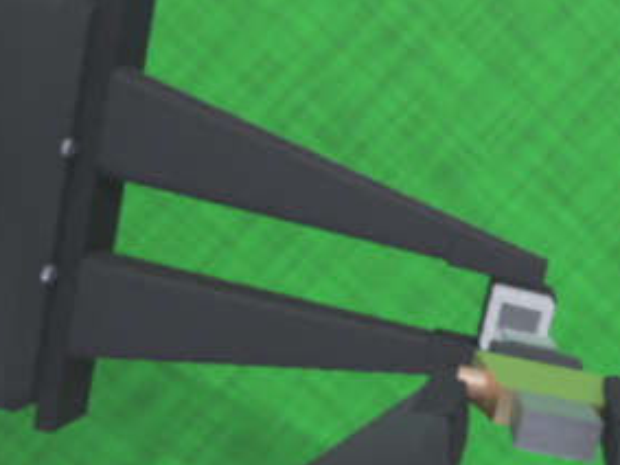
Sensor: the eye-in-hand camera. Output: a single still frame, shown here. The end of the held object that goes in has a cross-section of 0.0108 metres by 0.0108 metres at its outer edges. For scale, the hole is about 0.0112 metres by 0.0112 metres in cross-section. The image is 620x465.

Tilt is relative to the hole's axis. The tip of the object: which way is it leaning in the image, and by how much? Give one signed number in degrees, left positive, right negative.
5°
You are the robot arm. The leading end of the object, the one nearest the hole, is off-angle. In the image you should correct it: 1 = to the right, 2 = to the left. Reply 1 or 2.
1
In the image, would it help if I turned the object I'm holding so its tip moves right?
Yes
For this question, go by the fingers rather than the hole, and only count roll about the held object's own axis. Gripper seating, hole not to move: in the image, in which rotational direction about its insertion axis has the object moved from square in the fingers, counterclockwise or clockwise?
Clockwise
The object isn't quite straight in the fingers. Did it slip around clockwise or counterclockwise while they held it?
It slipped around clockwise, 11 degrees.
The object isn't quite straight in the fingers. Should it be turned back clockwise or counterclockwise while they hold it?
It should be turned back counterclockwise, 11 degrees.
